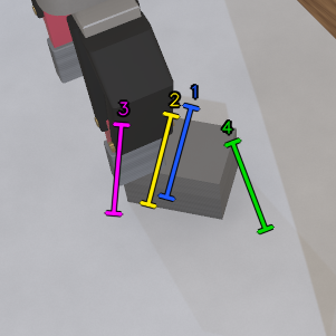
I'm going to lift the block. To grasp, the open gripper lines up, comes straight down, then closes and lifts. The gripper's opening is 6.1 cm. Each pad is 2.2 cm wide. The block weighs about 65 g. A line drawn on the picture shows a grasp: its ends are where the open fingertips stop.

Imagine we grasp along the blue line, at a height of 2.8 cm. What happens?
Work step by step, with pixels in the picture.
Open fingertips: (166, 197) and (191, 107)
Way in: clear.
The fingers overlap it by 0.7 cm from their tips.
Width at the pads: 3.7 cm
Once gripped, the pads press on it head-on.
Weight: about 65 g
Center of mass: (181, 165), 0.1 cm horizontally from the middle of where it's gripped
The pads can hold that.
Answer: It's held firmly, and lifts cleanly.
